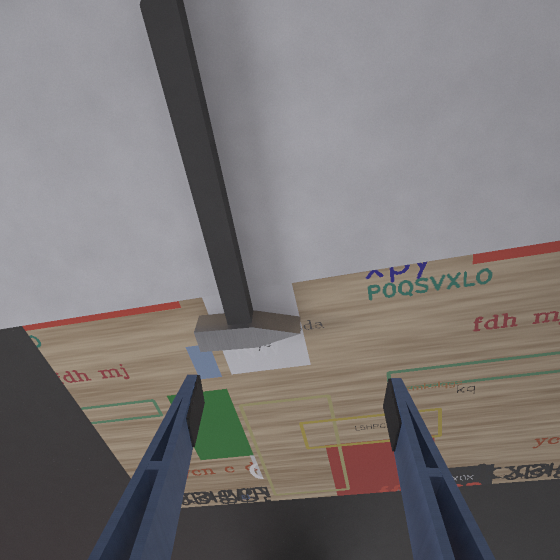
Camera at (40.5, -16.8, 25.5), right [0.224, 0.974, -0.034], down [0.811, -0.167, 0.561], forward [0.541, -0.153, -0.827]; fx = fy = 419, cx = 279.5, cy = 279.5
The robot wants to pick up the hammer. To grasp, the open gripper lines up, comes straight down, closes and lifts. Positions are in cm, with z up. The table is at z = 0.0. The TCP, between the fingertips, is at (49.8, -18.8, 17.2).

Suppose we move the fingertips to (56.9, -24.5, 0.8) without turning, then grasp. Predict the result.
It's held firmly, and lifts cleanly.

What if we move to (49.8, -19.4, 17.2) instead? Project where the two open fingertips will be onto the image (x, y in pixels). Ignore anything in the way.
(184, 391) and (365, 394)

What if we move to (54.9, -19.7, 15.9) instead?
(230, 453) and (367, 456)

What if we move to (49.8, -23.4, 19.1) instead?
(32, 462) and (225, 466)

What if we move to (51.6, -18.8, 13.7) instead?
(235, 349) and (373, 351)

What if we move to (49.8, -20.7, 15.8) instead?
(158, 361) and (320, 364)

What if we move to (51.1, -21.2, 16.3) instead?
(153, 402) and (311, 405)

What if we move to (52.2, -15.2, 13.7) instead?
(330, 347) and (471, 349)

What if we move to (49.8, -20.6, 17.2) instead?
(145, 396) and (323, 400)
